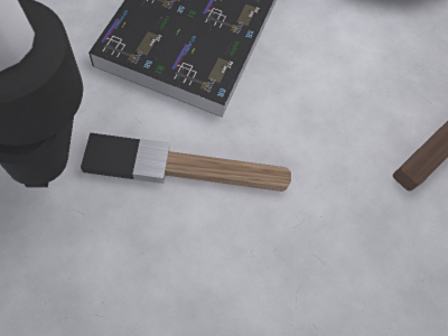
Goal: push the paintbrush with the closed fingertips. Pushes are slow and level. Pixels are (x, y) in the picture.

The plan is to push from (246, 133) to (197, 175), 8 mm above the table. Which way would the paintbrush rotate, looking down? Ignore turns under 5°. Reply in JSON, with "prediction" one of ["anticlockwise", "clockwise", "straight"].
{"prediction": "clockwise"}
